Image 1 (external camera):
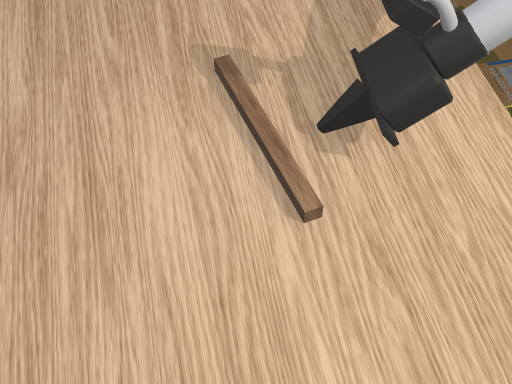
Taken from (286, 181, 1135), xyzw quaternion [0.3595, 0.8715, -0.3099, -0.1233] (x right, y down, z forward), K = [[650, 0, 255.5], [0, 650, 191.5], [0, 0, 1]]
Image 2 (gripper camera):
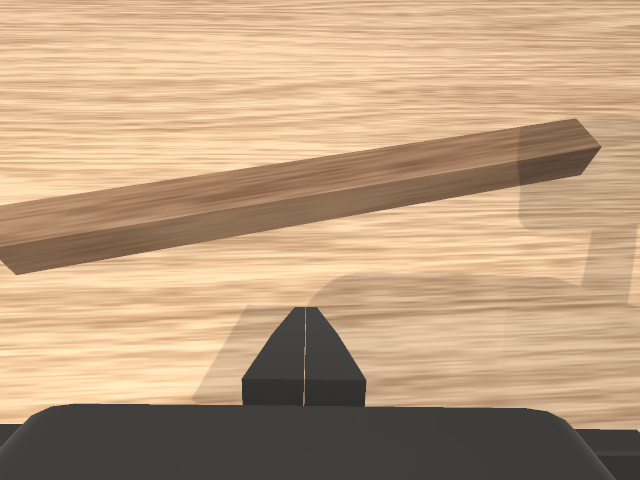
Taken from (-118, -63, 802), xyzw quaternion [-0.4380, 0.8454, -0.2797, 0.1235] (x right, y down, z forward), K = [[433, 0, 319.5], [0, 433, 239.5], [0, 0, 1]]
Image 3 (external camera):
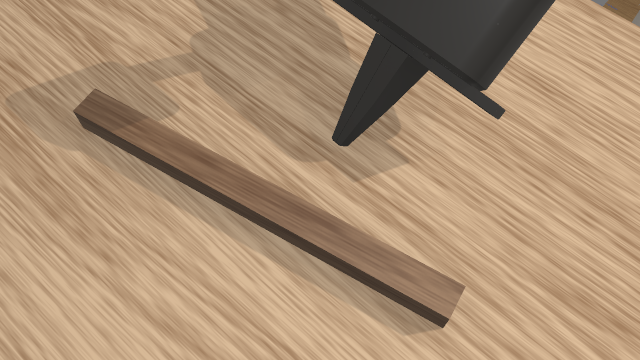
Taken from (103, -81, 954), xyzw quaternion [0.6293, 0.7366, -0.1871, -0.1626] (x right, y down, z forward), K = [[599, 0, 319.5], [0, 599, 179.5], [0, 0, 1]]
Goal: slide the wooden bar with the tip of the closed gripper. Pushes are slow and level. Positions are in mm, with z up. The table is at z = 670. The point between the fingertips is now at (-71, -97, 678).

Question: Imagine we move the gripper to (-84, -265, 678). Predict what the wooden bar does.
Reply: It slides along with almost no turn.
